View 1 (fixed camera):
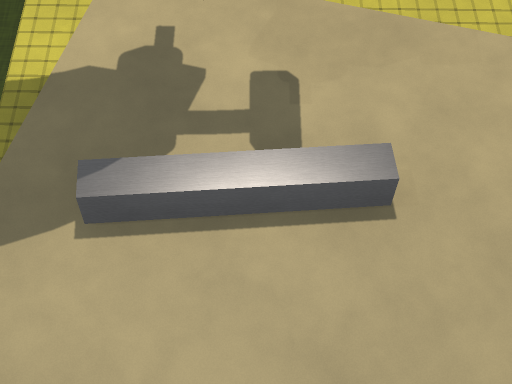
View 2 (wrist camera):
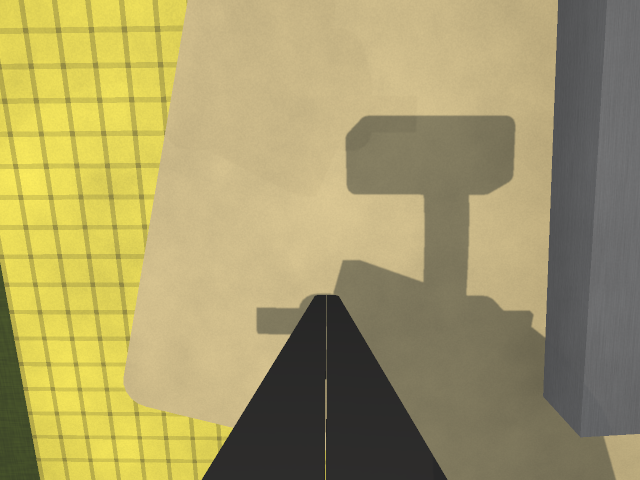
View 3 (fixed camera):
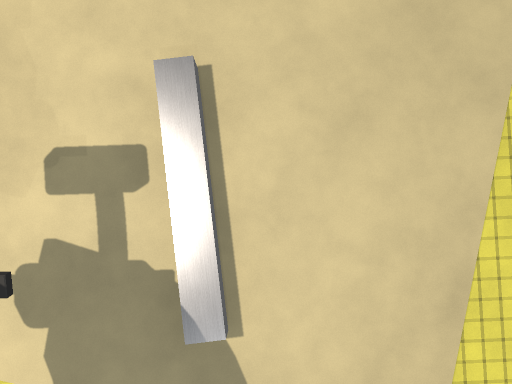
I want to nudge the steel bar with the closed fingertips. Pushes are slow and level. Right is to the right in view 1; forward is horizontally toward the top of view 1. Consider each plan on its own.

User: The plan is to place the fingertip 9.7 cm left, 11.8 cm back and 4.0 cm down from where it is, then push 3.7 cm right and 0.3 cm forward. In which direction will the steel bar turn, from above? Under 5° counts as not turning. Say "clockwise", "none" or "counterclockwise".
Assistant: none

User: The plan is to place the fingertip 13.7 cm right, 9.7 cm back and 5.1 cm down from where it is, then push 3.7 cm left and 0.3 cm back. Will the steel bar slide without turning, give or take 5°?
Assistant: Yes

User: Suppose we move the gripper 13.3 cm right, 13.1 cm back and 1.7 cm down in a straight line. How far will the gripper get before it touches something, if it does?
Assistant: All the way

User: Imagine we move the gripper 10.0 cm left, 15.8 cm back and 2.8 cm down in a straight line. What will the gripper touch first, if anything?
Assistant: Nothing

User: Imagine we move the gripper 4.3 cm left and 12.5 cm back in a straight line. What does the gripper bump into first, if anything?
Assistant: Nothing
